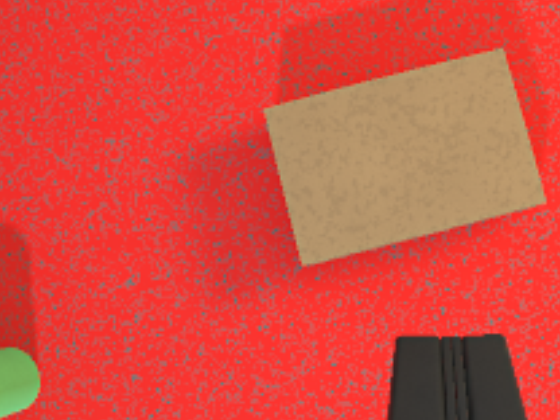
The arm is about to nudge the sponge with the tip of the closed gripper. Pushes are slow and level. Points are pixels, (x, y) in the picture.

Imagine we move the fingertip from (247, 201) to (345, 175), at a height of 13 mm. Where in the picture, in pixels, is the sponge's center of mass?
(404, 159)

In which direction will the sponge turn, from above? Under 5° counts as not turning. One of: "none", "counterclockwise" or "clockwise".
none
